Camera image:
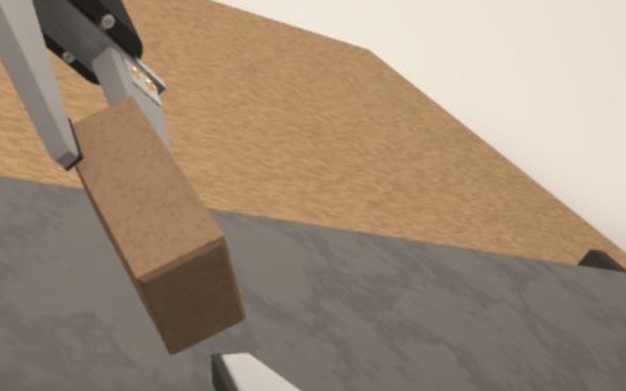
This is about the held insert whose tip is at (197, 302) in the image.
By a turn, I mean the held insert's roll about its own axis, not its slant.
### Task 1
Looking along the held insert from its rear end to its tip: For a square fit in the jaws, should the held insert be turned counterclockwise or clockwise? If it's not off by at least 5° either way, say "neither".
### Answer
clockwise

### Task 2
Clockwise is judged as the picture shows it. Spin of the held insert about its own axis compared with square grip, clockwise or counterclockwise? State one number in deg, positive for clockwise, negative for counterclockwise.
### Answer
24

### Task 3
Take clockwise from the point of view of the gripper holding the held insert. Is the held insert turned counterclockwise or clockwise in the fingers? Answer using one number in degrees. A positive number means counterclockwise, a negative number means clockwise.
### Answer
24
